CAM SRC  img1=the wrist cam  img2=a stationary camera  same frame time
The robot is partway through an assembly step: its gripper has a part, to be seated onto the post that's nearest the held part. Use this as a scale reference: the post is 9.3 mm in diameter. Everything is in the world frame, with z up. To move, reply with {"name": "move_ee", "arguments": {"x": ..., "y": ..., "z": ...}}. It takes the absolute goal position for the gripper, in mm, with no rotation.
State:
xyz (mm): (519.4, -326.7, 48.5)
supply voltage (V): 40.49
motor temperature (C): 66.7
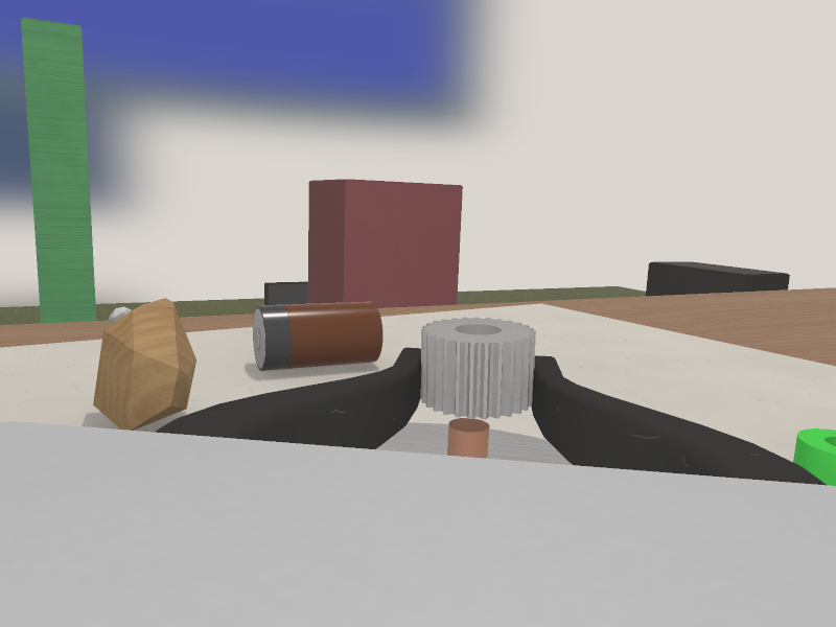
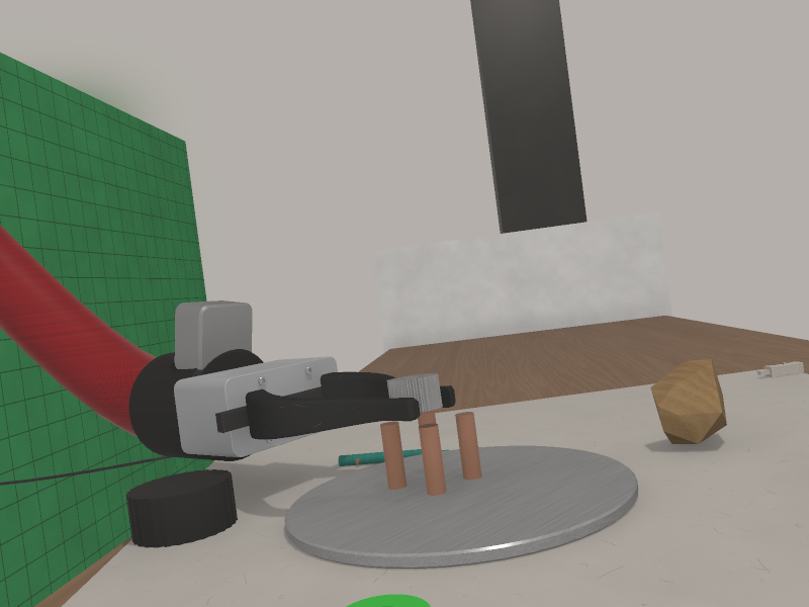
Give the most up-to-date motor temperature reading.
66.7 C
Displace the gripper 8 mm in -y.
{"name": "move_ee", "arguments": {"x": 519.4, "y": -334.7, "z": 48.5}}
